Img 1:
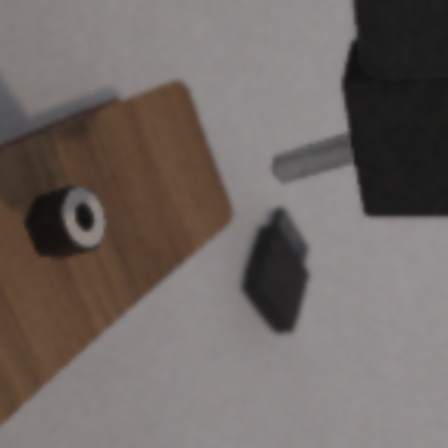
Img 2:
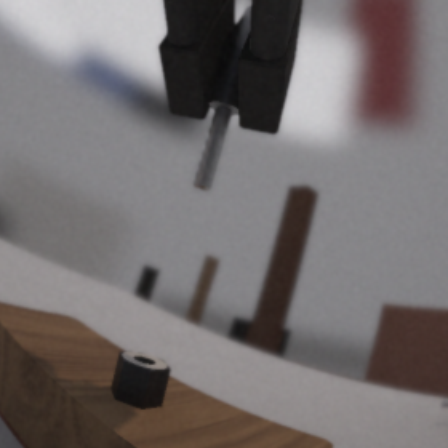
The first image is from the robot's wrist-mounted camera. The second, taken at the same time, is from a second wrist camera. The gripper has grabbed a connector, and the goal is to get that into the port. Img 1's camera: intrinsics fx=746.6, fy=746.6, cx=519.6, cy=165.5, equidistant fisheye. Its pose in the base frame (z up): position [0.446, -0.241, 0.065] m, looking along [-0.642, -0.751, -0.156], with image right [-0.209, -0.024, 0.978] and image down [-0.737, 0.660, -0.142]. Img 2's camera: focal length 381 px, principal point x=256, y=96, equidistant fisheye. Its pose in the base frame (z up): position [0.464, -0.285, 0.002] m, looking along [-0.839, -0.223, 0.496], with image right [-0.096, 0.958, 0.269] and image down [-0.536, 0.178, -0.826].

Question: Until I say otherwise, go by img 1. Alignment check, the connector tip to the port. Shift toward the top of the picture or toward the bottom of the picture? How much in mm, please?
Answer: up, 1.2 mm

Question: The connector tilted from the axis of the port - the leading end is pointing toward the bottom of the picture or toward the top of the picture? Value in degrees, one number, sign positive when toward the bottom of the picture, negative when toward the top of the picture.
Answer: 1

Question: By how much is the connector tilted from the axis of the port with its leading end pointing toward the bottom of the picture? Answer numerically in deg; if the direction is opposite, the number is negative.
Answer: 1

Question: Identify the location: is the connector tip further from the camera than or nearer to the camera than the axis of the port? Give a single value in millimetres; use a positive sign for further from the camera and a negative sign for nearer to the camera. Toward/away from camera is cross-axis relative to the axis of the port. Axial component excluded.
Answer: -2.0

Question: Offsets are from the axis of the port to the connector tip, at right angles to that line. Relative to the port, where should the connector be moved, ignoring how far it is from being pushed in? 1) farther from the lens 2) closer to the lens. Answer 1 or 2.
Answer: 1
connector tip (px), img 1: x=277, y=170
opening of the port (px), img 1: x=84, y=217
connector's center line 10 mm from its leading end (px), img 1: x=343, y=150
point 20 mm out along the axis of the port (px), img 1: x=180, y=188
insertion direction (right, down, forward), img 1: [-0.96, 0.23, 0.18]
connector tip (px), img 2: x=201, y=189
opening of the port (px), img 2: x=144, y=360
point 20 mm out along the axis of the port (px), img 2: x=168, y=268
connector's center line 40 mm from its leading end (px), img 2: x=249, y=25
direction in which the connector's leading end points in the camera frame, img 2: [-0.24, 0.89, -0.38]
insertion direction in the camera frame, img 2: [-0.22, 0.88, -0.43]
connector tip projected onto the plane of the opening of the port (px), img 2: x=155, y=364
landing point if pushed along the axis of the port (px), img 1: x=78, y=227

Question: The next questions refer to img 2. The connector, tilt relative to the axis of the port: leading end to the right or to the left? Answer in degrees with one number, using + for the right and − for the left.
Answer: 0
